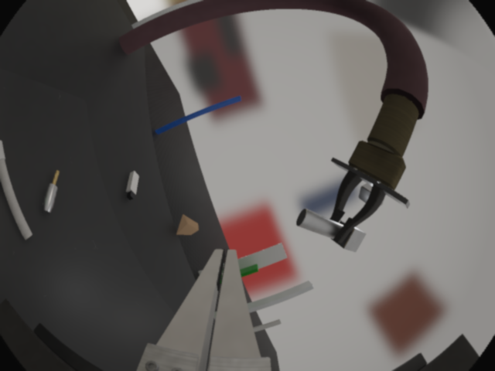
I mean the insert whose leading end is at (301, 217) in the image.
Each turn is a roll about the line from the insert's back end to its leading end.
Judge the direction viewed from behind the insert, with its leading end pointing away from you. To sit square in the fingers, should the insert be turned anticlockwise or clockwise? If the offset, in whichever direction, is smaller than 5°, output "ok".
Anticlockwise
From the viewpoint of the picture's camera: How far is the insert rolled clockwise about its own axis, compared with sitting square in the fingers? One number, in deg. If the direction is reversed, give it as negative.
-9
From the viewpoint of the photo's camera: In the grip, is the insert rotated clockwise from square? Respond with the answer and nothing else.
No
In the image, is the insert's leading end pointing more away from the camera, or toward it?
Toward
